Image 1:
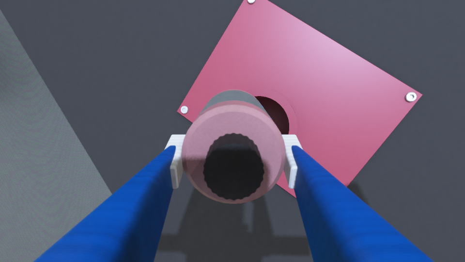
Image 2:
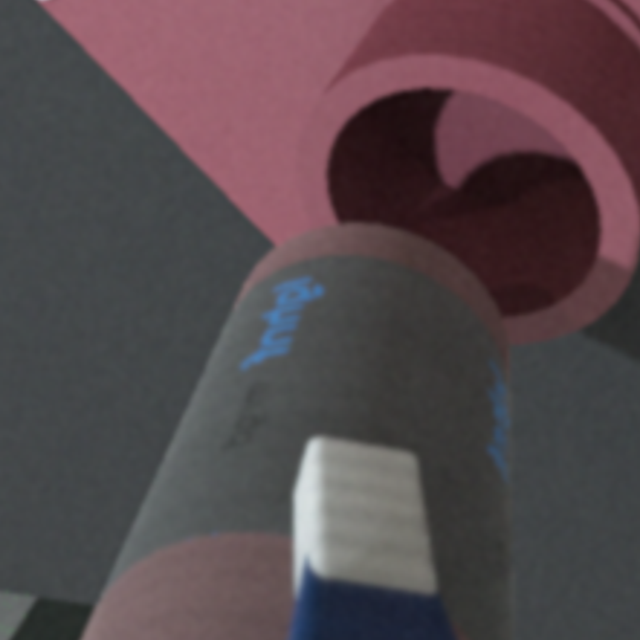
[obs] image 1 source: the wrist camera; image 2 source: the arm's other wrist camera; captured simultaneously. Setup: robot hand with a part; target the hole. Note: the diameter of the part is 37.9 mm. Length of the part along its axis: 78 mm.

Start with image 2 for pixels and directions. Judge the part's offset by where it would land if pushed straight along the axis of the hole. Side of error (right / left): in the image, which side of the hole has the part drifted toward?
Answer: Left
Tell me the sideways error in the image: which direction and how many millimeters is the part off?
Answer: Left, 3.8 mm
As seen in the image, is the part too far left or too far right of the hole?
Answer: Too far left
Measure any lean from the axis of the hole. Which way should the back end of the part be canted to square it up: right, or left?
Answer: It should be canted left.
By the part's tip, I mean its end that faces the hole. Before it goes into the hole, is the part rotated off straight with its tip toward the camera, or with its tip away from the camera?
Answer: It's rotated with its tip away from the camera.
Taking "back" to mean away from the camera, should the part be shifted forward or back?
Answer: forward
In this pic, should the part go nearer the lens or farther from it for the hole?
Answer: Nearer
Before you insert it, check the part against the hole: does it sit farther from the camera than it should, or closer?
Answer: Farther
